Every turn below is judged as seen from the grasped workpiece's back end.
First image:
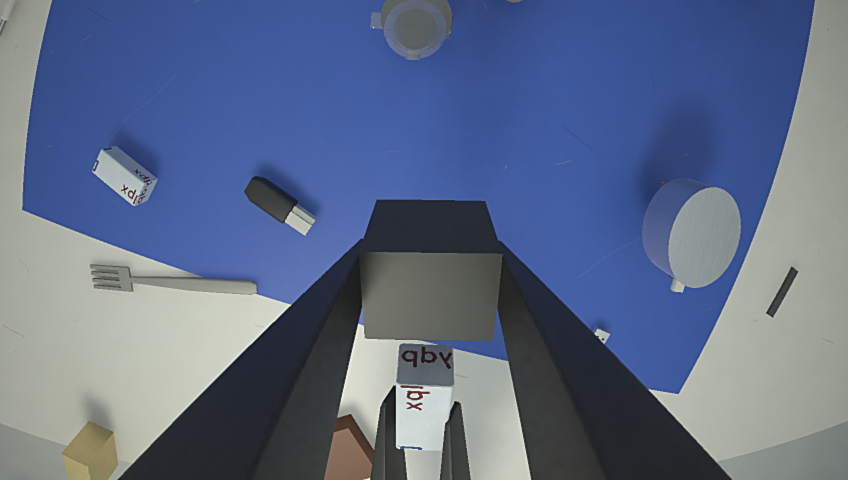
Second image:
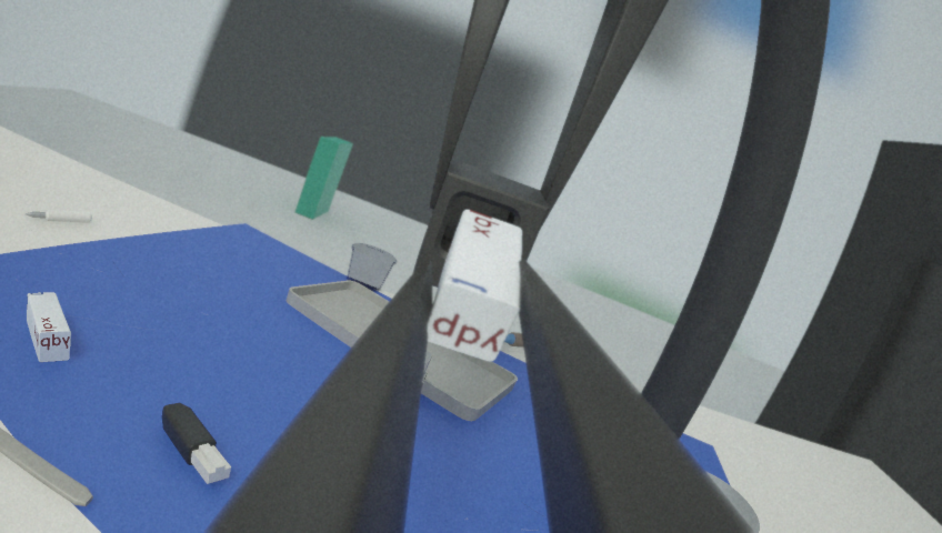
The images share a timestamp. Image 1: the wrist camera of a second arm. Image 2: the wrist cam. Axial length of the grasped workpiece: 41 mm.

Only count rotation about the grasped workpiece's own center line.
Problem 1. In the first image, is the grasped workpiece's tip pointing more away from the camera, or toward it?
Toward
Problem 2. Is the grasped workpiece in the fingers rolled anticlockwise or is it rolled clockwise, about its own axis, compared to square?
Clockwise
